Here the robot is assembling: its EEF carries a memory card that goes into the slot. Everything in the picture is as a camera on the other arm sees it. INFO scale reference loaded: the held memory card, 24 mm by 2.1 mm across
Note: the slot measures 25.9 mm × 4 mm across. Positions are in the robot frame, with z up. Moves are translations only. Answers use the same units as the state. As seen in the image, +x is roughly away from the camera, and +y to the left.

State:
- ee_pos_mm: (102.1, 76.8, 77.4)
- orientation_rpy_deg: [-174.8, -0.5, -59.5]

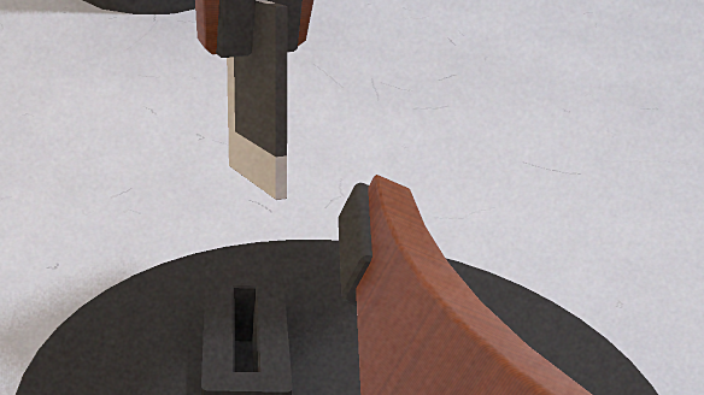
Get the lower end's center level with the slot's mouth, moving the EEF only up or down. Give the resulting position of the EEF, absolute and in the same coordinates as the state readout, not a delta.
(102.1, 76.8, 57.5)

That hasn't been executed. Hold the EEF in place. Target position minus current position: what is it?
(0.0, 0.0, 0.0)
